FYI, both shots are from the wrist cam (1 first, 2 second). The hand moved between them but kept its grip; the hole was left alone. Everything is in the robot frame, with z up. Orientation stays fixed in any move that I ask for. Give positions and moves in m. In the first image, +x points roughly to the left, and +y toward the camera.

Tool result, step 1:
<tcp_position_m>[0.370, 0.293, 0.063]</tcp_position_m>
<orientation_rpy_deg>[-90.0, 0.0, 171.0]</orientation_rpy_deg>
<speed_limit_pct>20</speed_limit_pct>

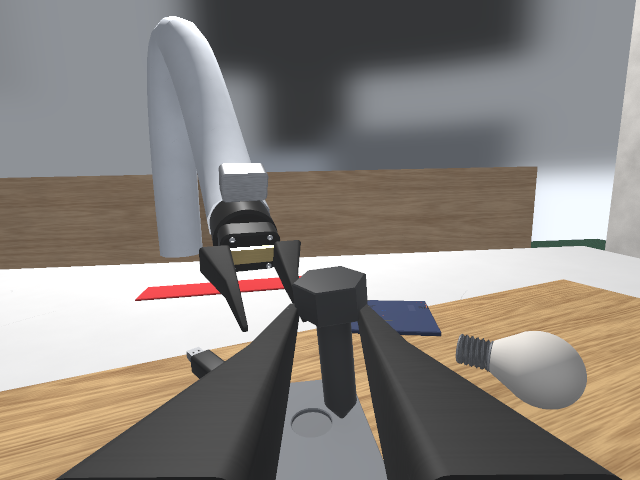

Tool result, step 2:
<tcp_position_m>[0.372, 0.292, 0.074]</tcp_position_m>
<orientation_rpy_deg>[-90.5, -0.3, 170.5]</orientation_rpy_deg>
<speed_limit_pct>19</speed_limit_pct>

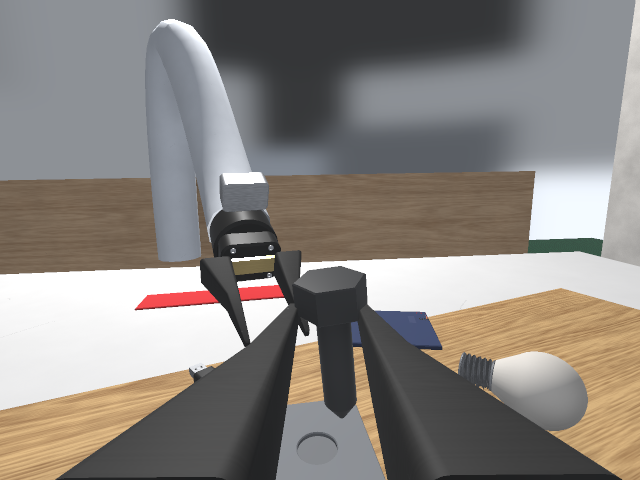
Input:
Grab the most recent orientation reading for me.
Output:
[-90.5, -0.3, 170.5]
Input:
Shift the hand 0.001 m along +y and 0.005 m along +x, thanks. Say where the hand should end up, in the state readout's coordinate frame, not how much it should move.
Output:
[0.377, 0.293, 0.074]
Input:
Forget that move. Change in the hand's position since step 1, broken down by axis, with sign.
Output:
[0.002, -0.001, 0.011]
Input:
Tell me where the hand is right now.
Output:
[0.372, 0.292, 0.074]
